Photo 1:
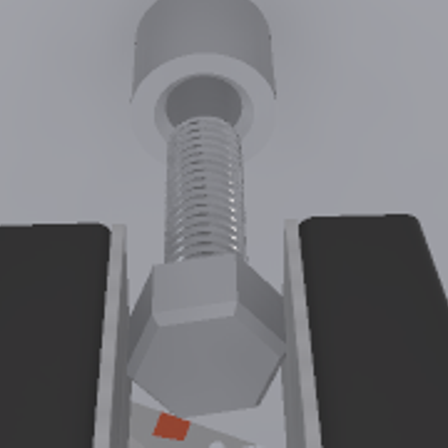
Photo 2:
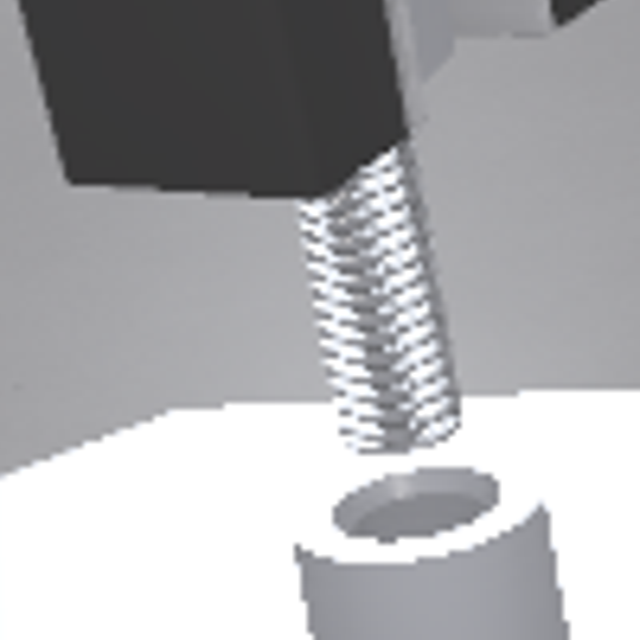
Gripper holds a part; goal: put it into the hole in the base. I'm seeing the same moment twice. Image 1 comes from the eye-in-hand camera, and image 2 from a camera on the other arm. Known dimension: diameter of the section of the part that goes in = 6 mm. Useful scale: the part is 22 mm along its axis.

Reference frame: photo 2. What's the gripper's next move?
It's lined up and straight, so guide it straight in.
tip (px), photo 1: (204, 144)
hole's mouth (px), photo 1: (204, 114)
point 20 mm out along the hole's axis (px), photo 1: (206, 296)
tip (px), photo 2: (402, 431)
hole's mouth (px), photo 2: (416, 503)
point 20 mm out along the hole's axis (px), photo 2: (344, 102)
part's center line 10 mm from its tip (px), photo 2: (366, 231)
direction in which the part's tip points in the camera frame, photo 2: [0.14, 0.89, 0.43]
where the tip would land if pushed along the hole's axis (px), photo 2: (415, 503)
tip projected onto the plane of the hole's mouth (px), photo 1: (204, 115)
